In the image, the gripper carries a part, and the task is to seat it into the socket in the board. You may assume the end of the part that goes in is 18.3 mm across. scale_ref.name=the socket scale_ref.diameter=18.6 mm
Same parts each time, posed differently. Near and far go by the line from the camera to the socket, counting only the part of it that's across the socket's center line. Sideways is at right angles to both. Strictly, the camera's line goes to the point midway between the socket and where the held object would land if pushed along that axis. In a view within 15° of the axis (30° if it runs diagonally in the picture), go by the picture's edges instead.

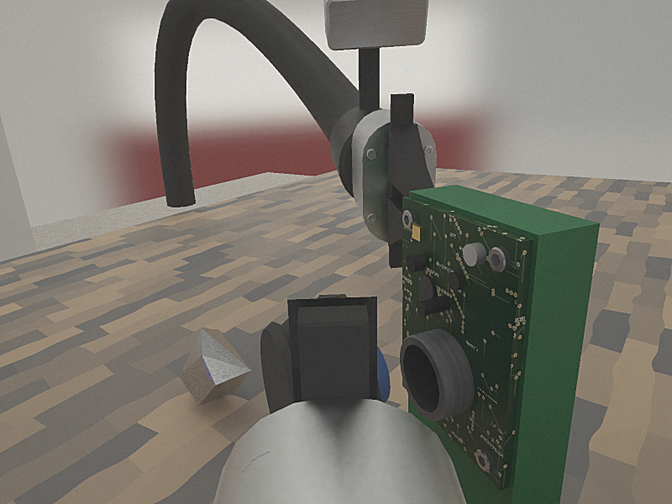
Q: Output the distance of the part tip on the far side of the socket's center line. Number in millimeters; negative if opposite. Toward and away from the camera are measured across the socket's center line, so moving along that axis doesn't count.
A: +6.7

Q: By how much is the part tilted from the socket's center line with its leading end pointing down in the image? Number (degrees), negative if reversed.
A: +1
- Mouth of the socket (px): [420, 378]
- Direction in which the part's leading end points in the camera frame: [0.93, -0.15, 0.35]

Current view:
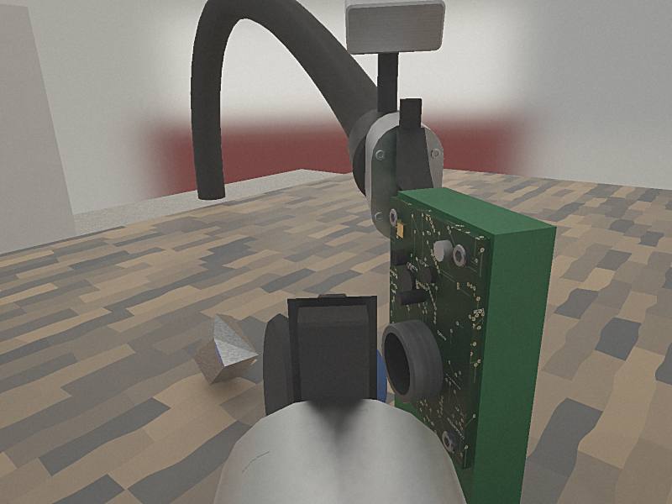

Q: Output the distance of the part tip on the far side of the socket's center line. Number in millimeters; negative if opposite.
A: -4.6

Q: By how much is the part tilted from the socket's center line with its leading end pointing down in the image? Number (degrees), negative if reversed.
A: +5
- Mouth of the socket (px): [396, 363]
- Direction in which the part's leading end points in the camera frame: [0.95, -0.02, 0.31]

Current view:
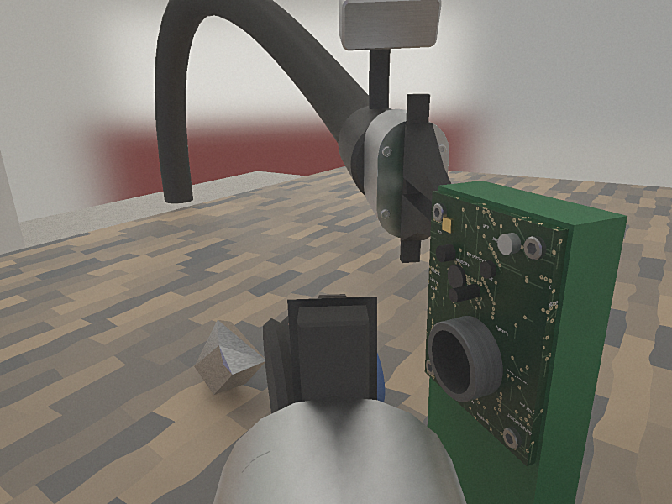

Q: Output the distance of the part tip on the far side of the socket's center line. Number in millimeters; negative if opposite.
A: +3.2

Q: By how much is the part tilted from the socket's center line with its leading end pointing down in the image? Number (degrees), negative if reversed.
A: +5
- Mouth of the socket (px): [450, 361]
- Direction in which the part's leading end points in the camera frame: [0.97, -0.11, 0.23]

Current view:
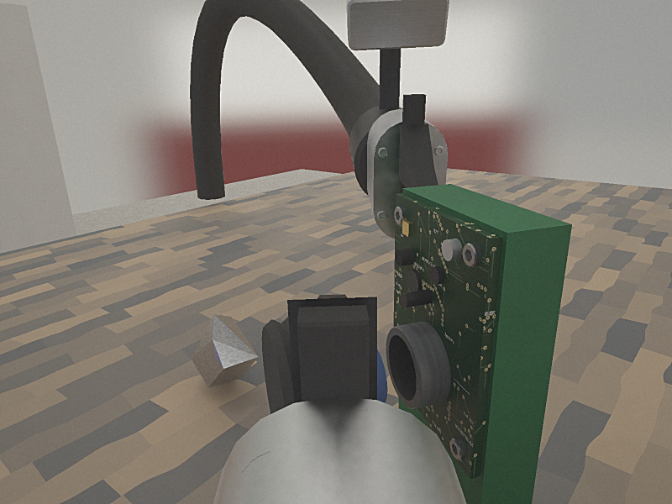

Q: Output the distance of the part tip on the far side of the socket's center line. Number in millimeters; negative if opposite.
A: 0.0

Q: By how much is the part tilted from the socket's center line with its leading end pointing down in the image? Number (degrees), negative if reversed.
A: 0
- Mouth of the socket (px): [401, 367]
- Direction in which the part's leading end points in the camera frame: [0.95, -0.12, 0.28]

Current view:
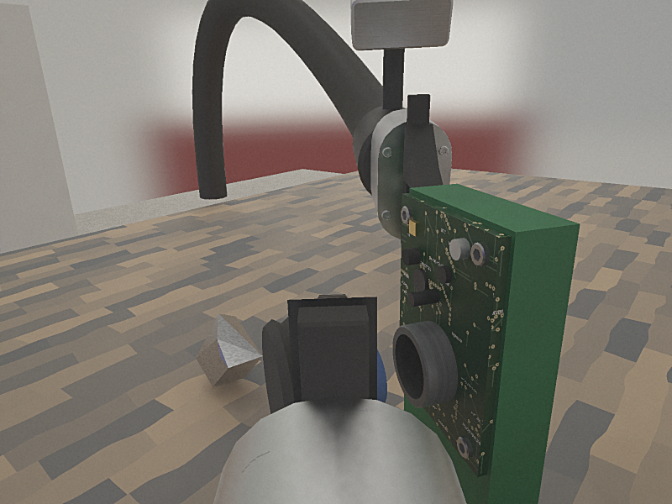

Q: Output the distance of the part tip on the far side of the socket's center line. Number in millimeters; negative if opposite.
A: 0.0

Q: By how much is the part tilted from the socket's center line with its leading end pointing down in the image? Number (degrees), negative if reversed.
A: 0
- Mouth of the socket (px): [408, 366]
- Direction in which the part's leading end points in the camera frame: [0.95, -0.12, 0.28]

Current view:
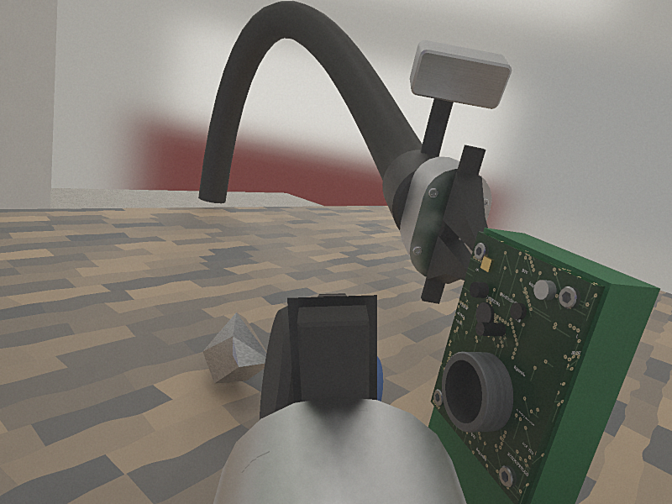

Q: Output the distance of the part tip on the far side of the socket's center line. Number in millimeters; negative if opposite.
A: -0.7

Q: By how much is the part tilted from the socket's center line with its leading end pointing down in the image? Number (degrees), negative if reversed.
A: +5
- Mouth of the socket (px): [462, 391]
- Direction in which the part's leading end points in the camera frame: [0.96, 0.15, 0.23]

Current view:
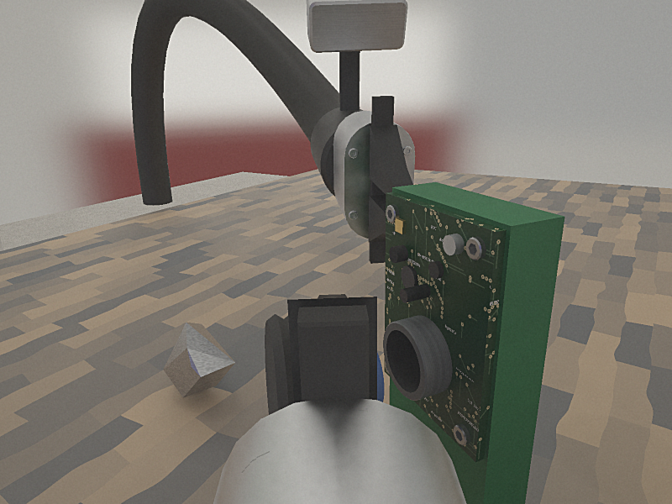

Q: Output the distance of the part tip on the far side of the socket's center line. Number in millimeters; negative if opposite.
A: -2.4

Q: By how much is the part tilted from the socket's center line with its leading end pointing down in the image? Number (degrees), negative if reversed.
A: +9
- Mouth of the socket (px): [402, 361]
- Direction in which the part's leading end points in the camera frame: [0.97, -0.05, 0.23]

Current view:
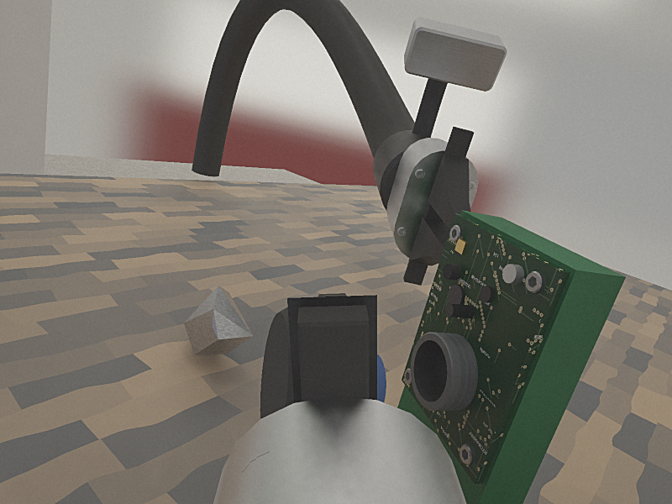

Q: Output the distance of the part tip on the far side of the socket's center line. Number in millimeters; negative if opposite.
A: -3.7

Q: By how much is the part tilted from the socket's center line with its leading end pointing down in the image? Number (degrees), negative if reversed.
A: +1
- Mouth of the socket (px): [429, 370]
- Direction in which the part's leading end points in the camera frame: [0.95, 0.12, 0.30]
